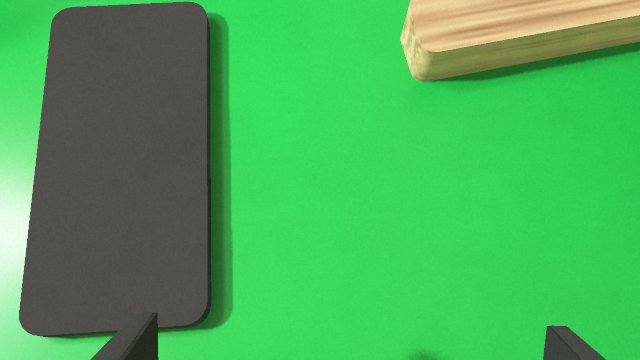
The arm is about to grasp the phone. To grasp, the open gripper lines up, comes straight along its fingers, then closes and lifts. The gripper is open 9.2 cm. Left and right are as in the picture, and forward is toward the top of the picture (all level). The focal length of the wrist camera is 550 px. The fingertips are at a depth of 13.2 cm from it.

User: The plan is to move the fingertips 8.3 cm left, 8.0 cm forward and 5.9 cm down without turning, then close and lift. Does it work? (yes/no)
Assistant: yes
